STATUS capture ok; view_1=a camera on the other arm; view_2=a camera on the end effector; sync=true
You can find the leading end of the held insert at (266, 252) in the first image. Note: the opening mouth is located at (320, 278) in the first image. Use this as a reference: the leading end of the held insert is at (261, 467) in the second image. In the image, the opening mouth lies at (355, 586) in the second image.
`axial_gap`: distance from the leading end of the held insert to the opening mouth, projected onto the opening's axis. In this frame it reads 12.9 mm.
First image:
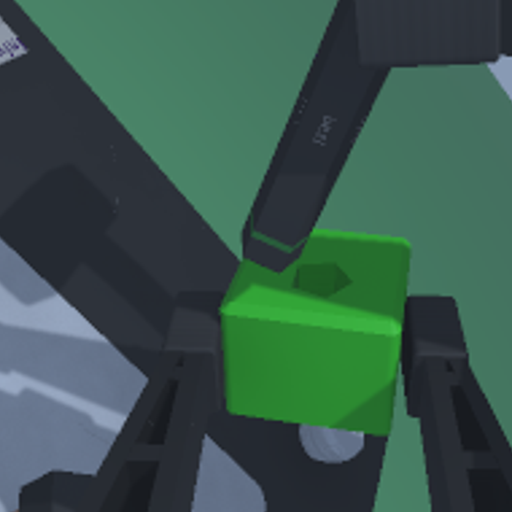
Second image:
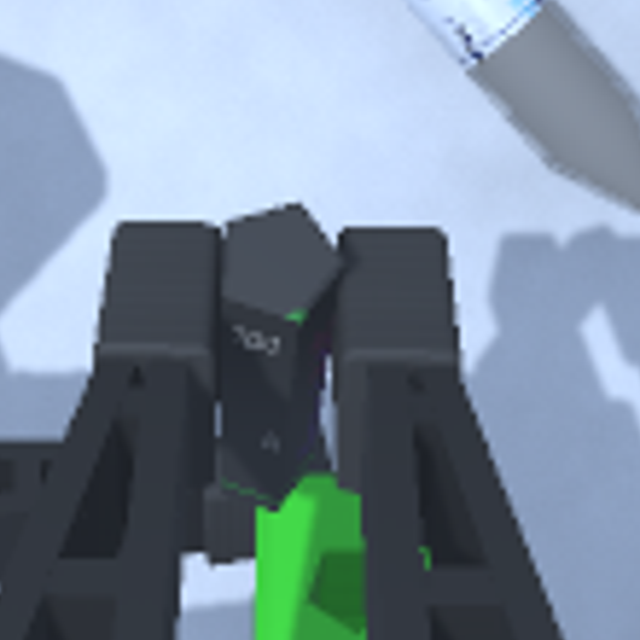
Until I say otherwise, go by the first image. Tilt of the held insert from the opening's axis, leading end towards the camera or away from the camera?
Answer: Away
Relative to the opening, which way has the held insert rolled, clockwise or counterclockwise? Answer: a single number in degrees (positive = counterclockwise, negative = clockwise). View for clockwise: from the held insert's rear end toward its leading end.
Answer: 17
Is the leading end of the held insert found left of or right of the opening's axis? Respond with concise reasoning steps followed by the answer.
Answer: Leading end at (266, 252), opening at (320, 278)
Gap along the axis ≈ 12.9 mm
Pushed straight in, it lands at (268, 309)
Its miss has a component of 52.5 px left
Scale that way ≈ 5.25 px/mm
Offset = 52.5 / 5.25 = 10.0 mm
So: Left
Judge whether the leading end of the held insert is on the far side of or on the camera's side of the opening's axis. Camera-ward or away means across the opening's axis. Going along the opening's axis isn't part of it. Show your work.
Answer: The first image: leading end at (266, 252), opening at (320, 278)
The second image: leading end at (261, 467), opening at (355, 586)
Let g be the gap along the axis, d the offset away from the first image's camera, and s the offset to the right in the first image
s ≈ -10.0 mm
In the first image it looks 4.4 mm out along the axis: 0.81 g + 0.59 d + 0.03 s = 4.4
In the second image it looks -12.4 mm across the axis (right is positive): 0.95 d + 0.31 s = -12.4
Solving: g = 12.9 mm, d = -9.8 mm
So: Camera's side
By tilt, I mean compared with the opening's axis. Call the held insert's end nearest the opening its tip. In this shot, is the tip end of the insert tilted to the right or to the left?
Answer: It's tilted to the left.
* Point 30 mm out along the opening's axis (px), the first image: (324, 139)
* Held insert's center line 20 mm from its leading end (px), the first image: (308, 160)
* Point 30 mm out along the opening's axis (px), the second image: (367, 431)
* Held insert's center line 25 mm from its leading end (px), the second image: (266, 402)
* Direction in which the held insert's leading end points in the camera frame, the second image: [-0.02, 0.52, 0.85]
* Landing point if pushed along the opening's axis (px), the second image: (260, 530)
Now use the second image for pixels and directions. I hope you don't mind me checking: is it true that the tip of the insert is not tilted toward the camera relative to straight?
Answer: Yes
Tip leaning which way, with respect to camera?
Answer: Away from the camera.
